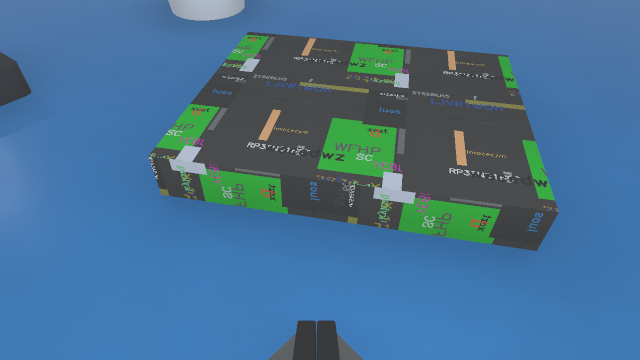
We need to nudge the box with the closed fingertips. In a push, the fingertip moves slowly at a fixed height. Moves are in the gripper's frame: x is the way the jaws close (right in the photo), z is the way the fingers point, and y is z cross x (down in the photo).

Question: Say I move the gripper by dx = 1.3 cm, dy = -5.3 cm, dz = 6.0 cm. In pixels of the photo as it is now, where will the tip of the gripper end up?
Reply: [346, 170]

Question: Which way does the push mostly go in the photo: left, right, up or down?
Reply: up

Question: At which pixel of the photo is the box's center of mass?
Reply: [358, 115]

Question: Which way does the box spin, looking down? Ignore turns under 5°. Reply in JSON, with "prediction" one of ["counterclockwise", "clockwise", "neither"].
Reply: {"prediction": "neither"}

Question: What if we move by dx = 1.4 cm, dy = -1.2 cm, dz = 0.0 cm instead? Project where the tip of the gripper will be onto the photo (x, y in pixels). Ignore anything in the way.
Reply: [360, 295]
